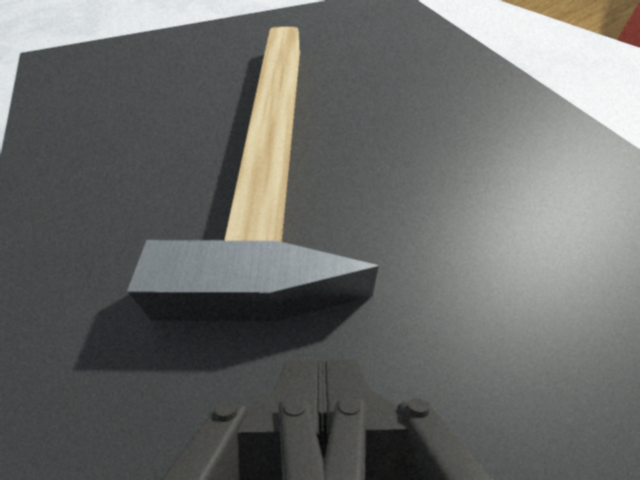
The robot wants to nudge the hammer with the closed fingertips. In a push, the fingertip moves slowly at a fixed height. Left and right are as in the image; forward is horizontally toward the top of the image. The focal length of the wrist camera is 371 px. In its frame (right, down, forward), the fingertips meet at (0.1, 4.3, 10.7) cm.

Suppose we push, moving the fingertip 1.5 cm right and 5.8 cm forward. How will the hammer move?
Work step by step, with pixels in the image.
The push goes from (322, 387) to (360, 232).
In the image, it goes mostly up.
The center of mass is at (245, 251).
The push's line passes right of the center of mass.
Pushing up, right of the center of mass, turns it counterclockwise.
Answer: It slides, and turns counterclockwise by about 30° (seen from above).

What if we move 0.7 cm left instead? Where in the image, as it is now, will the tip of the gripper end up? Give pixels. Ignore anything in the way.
(299, 387)

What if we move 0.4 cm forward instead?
(322, 373)

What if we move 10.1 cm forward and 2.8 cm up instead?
(320, 102)

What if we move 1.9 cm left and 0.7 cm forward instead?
(260, 364)

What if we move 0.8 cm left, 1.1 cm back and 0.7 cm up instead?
(291, 423)
